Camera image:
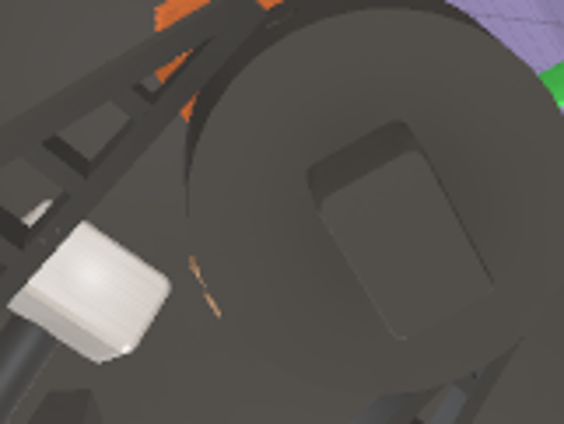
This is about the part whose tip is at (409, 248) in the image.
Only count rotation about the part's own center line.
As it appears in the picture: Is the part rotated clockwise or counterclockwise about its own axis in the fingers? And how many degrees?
Clockwise, 18°
